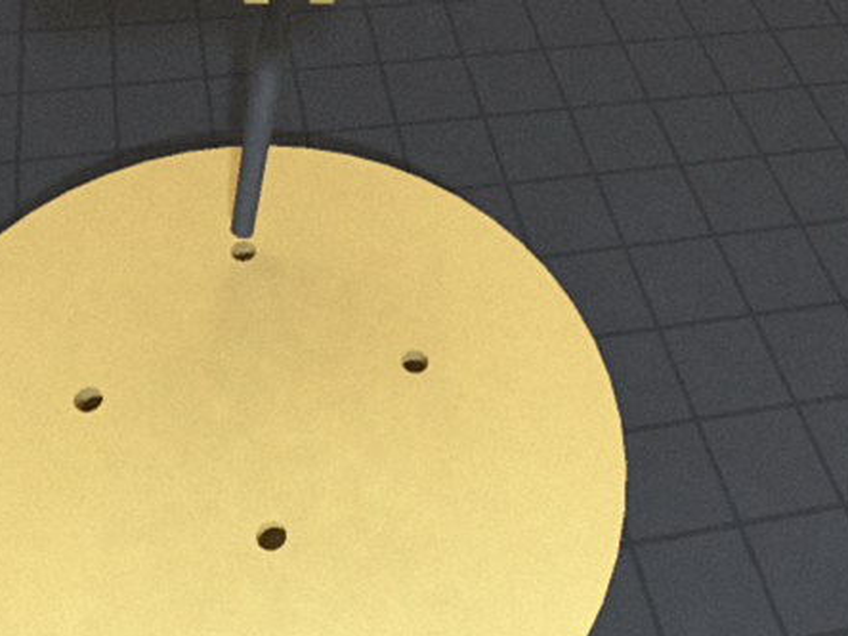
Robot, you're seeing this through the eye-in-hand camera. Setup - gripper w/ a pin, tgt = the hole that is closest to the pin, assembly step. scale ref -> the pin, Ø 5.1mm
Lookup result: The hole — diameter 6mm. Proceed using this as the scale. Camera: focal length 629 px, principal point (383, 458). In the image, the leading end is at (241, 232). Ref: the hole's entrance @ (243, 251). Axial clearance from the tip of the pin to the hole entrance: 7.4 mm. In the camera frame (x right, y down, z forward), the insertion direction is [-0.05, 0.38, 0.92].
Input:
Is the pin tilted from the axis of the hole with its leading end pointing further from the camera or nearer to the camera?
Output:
nearer
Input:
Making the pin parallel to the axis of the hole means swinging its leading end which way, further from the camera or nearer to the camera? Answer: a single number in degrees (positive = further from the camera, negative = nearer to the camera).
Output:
+8
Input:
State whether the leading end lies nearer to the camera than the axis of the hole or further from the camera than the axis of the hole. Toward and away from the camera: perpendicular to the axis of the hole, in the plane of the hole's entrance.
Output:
nearer
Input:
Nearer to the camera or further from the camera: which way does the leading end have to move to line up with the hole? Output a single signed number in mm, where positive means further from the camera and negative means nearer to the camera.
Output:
+1.4
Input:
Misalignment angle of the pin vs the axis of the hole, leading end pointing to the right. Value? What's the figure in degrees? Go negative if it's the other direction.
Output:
-18
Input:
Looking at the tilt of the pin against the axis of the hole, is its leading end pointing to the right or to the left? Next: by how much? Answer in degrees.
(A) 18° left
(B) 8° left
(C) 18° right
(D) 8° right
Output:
A
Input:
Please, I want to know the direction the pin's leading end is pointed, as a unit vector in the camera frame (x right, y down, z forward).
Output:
[-0.31, 0.55, 0.78]
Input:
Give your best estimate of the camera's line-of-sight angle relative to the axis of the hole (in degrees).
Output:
41
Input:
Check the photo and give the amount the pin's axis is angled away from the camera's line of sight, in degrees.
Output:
53
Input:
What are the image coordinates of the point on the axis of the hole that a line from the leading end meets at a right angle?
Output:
(238, 228)
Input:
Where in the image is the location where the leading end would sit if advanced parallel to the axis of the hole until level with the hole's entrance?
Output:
(246, 255)
